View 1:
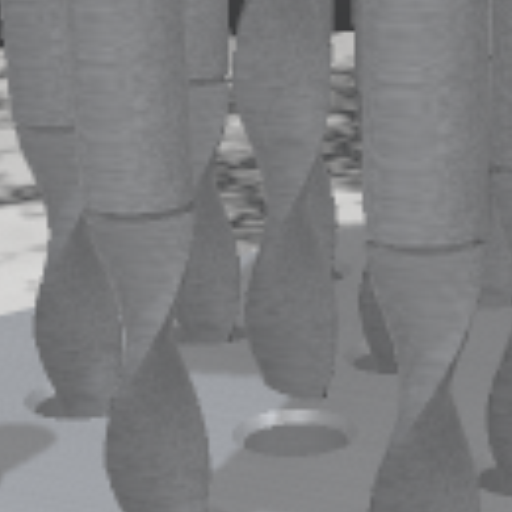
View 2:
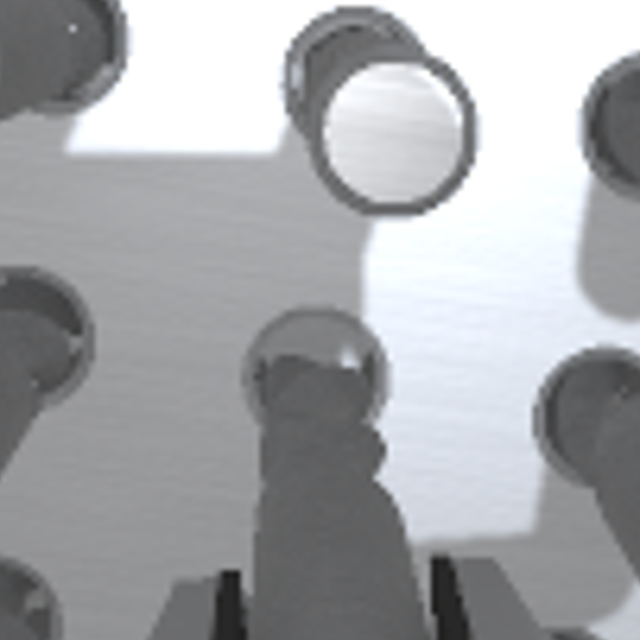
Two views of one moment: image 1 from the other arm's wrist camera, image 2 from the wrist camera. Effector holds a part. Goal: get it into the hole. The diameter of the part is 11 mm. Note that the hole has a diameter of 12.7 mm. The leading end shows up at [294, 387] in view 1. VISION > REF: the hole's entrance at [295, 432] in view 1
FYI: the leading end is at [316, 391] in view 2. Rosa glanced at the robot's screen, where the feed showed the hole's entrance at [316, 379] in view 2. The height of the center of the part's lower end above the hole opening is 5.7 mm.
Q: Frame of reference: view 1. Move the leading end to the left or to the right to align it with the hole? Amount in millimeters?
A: 0 mm
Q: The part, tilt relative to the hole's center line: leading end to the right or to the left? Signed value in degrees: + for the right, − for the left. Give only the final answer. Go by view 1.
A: 0
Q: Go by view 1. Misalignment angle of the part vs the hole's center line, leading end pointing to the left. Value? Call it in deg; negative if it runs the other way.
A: 0
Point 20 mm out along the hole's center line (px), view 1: [289, 270]
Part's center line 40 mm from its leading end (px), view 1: [279, 41]
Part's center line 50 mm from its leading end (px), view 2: [326, 497]
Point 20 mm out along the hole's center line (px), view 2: [318, 414]
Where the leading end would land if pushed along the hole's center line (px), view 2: [316, 381]
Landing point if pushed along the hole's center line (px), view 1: [295, 431]
